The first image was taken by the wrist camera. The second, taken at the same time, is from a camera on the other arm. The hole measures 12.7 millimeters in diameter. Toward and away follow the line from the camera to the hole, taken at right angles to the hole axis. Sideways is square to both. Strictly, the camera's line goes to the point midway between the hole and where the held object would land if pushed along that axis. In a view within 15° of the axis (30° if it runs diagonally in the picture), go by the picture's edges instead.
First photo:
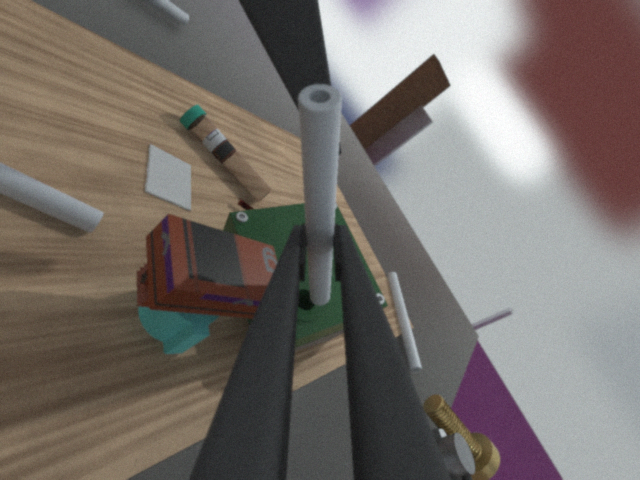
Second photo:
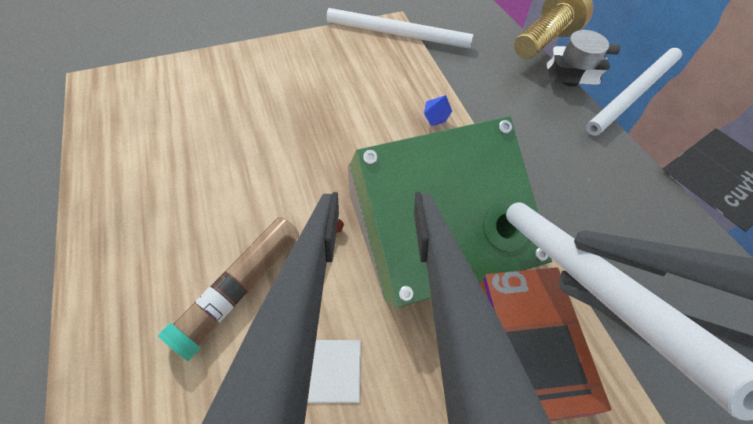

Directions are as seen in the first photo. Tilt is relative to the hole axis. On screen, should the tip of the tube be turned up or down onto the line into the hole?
up
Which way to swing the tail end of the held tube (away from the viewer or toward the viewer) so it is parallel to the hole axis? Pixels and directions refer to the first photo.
Away
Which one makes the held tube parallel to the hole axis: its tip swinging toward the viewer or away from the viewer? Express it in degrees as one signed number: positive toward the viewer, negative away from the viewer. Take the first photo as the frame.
16
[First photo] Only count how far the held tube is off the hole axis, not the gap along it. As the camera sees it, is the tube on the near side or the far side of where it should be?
the far side
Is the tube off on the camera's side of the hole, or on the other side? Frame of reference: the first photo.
the other side
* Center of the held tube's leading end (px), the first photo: (319, 295)
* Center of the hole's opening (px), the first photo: (305, 299)
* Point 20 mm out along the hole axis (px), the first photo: (319, 285)
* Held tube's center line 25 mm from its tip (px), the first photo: (319, 275)
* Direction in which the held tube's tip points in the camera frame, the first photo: [0.00, 0.54, 0.84]
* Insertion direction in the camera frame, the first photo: [-0.41, 0.50, 0.77]
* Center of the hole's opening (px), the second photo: (508, 226)
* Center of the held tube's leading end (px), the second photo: (517, 213)
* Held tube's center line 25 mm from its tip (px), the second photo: (540, 231)
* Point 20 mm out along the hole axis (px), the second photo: (528, 222)
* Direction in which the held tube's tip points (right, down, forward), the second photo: [-0.07, -0.30, 0.95]
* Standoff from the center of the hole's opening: 8.1 mm
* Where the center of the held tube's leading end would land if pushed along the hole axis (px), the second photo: (509, 215)
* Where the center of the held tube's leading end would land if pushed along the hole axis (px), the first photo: (314, 301)
